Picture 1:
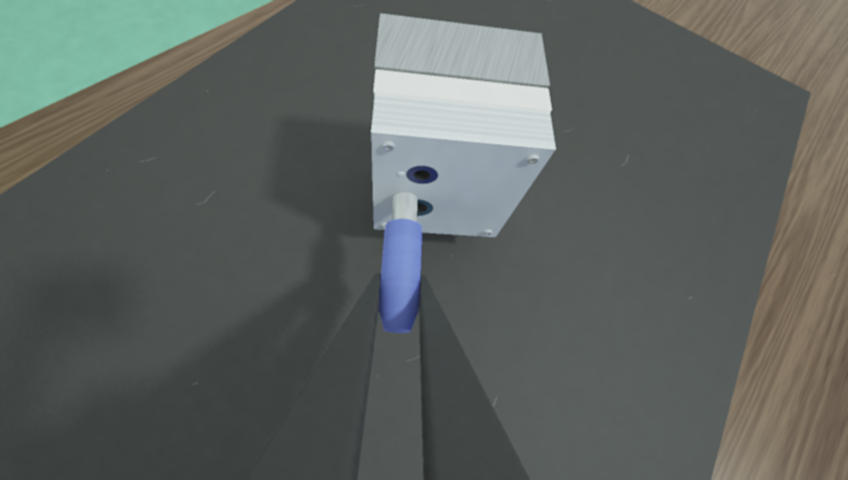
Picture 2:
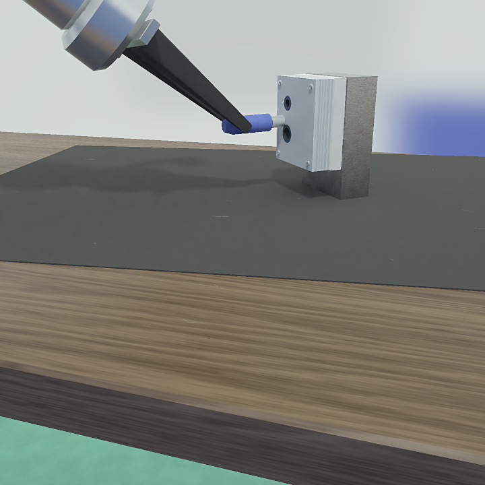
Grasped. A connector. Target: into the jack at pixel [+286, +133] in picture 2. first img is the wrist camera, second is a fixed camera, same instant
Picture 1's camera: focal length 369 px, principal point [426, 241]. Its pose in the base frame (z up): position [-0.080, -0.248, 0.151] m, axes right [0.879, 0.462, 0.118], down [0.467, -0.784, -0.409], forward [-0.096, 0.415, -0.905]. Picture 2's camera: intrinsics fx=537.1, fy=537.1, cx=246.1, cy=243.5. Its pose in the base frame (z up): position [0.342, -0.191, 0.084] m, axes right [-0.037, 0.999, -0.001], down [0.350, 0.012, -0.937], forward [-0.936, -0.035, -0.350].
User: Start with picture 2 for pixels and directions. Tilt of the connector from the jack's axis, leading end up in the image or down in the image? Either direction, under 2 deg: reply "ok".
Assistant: ok

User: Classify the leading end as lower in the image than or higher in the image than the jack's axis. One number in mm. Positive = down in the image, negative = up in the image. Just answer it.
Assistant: -11

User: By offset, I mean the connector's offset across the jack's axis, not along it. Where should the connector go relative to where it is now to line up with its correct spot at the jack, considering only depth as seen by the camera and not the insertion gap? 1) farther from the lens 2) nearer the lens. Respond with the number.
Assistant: 2

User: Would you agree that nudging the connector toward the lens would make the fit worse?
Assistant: No
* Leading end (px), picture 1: [405, 195]
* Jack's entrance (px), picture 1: [416, 207]
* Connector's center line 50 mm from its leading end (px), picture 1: [397, 320]
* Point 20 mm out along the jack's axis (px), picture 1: [414, 251]
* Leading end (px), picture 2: [283, 120]
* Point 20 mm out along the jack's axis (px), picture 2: [265, 135]
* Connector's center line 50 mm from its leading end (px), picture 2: [227, 126]
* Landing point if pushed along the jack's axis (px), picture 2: [284, 120]
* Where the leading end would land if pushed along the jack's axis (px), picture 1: [405, 194]

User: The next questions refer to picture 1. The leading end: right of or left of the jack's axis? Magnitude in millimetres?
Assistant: Left, 5 mm

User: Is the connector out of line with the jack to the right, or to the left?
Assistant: left
